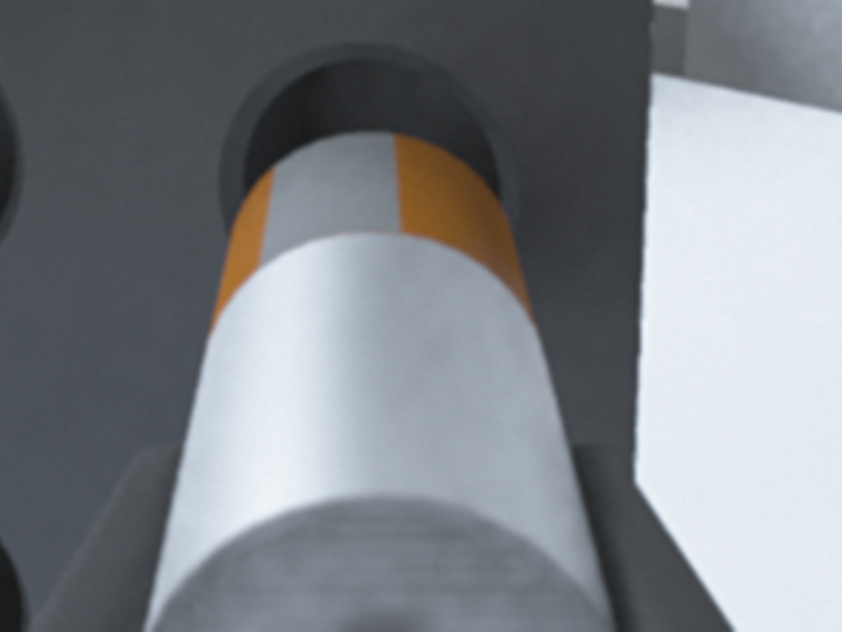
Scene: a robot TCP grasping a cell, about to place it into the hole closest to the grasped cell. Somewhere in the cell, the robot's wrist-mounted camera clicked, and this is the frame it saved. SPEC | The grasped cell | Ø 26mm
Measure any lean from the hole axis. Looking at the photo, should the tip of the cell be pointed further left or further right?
It should be pointed further right.
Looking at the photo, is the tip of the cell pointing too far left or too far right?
It's pointing too far left.
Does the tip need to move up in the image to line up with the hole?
yes
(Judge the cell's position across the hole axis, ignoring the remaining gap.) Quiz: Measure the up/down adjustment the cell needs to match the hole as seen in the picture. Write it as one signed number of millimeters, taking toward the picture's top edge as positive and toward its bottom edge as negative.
+3.5 mm
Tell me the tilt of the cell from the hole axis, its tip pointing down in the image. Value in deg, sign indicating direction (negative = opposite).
-7.5
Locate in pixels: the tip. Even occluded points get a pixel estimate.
[371, 265]
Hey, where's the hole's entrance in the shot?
[364, 195]
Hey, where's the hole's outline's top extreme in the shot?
[364, 62]
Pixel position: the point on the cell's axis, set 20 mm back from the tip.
[374, 389]
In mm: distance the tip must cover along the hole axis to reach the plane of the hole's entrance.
9.8 mm
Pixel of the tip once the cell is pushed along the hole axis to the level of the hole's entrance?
[393, 231]
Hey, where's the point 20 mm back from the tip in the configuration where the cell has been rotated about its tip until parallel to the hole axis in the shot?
[313, 353]
